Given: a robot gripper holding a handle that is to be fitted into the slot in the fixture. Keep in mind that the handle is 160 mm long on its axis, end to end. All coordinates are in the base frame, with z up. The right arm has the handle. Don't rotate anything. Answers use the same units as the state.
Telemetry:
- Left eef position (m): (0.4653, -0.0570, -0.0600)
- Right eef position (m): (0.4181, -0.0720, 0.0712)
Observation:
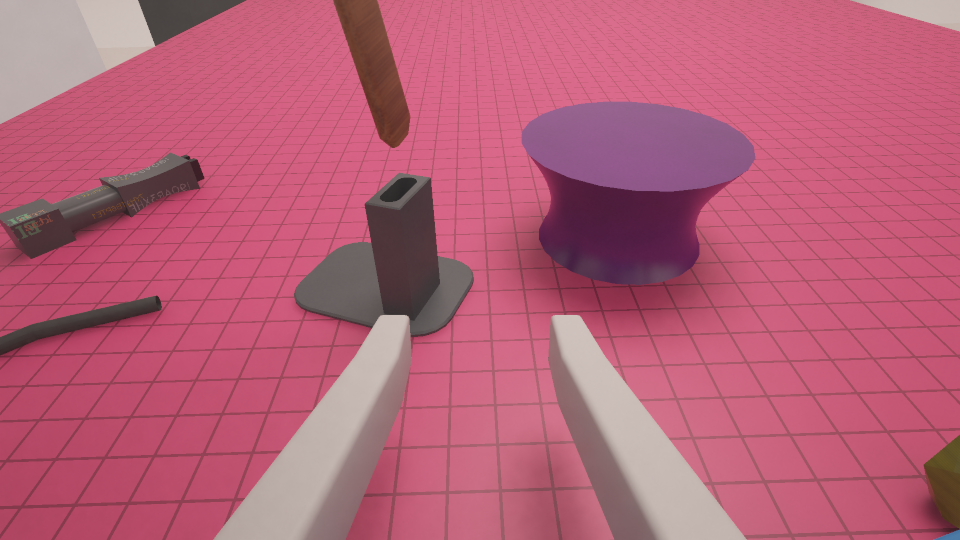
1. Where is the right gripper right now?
(0.4181, -0.0720, 0.0712)
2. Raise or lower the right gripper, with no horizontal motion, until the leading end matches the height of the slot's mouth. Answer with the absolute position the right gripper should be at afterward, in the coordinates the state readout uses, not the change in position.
(0.4181, -0.0720, 0.0569)
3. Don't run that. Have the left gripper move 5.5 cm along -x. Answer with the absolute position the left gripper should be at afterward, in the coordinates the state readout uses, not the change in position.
(0.4103, -0.0570, -0.0600)
